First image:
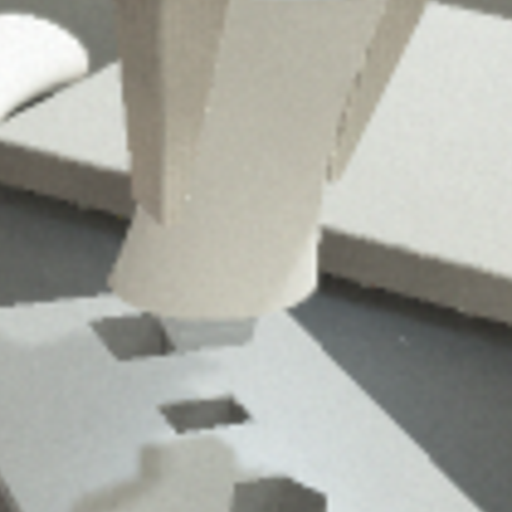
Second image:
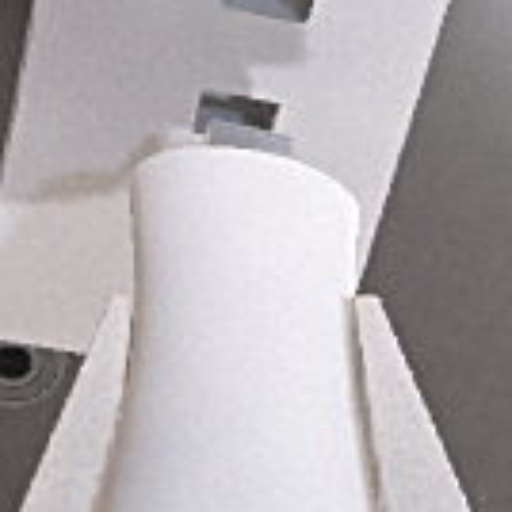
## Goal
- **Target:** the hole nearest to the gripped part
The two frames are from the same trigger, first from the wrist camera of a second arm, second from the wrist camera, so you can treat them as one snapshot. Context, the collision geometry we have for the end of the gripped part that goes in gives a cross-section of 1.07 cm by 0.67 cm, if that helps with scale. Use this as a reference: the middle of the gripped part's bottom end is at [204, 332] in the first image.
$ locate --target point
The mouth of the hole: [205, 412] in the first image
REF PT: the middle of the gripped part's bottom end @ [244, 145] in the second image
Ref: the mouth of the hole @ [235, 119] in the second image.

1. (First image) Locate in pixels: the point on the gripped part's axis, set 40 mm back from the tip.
[262, 63]
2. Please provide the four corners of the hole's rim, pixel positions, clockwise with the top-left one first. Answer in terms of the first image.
[157, 405], [231, 394], [253, 419], [177, 432]
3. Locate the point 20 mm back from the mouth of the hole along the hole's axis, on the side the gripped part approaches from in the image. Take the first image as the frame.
[217, 279]
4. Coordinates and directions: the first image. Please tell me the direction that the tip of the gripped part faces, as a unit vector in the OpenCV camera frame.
[-0.23, 0.71, 0.66]
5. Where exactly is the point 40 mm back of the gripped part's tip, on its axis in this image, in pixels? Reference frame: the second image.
[244, 485]
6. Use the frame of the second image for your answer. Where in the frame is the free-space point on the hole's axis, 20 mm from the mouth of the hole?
[239, 210]
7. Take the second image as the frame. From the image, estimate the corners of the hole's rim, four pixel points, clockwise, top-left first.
[202, 89], [278, 104], [266, 148], [191, 133]
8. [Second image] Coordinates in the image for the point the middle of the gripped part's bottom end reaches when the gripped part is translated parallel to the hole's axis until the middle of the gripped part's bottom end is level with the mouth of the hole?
[241, 101]
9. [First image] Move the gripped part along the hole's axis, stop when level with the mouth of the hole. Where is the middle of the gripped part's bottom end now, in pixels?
[198, 402]
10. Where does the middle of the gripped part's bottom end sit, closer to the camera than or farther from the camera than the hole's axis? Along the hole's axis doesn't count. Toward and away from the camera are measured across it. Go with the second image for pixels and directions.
Closer
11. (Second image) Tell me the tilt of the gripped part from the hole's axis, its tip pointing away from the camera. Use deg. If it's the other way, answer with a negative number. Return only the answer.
-11
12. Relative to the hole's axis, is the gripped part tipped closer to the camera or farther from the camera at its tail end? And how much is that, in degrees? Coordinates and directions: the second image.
Farther, 11°
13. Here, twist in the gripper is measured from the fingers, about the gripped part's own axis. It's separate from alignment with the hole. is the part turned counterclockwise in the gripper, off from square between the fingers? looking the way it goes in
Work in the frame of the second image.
no
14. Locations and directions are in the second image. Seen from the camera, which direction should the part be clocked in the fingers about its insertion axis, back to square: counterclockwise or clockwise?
counterclockwise
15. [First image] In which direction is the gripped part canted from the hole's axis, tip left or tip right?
Left
